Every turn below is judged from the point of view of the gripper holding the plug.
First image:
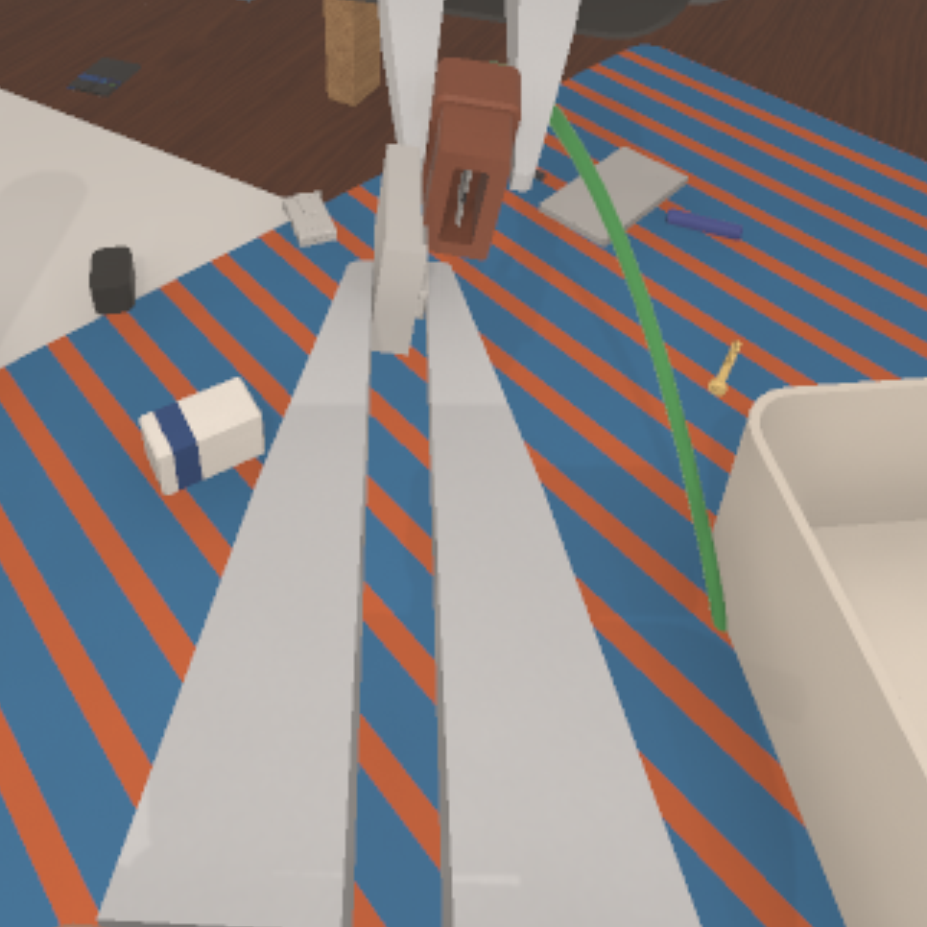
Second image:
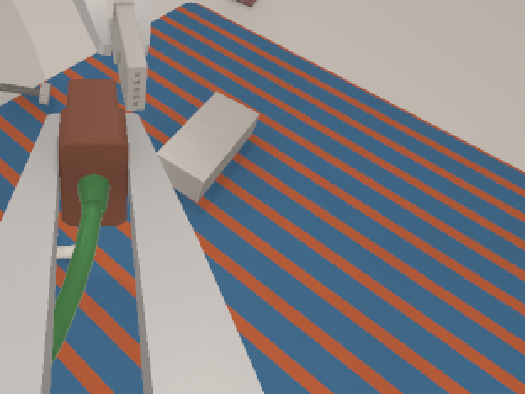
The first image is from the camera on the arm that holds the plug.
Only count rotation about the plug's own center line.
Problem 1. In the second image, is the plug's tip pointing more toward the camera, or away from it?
toward
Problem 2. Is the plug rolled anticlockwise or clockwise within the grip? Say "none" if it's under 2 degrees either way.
clockwise
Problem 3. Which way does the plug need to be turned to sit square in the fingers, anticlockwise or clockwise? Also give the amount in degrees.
anticlockwise, 8 degrees
